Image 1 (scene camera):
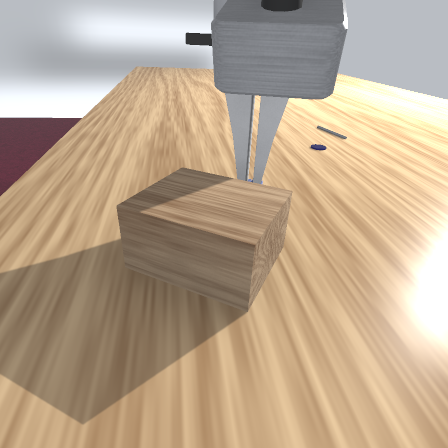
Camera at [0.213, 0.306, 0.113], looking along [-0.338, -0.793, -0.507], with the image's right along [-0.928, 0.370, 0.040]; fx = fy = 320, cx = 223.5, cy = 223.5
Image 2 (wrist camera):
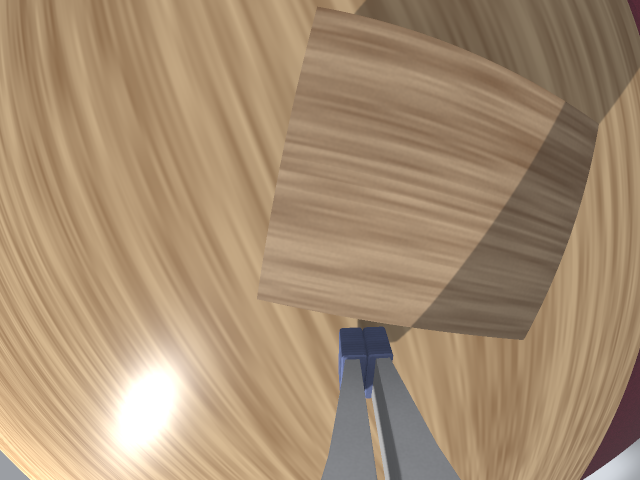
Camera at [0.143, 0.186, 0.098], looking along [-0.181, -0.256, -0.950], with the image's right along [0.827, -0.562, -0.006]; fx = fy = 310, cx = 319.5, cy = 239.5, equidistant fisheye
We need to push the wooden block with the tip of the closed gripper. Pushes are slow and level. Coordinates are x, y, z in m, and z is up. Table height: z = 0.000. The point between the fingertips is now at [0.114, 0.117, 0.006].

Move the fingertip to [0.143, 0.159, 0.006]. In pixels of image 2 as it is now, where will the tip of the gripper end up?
[372, 216]

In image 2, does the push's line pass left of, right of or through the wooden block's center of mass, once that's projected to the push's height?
Left of it

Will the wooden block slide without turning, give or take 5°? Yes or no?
No

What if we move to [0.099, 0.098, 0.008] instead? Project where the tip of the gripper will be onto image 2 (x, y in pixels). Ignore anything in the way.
[353, 395]

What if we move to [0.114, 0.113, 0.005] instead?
[365, 353]

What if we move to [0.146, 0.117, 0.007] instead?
[438, 306]

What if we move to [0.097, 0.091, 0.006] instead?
[358, 403]

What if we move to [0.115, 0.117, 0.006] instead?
[362, 348]

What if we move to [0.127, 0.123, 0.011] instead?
[387, 329]

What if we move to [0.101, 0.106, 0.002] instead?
[347, 373]
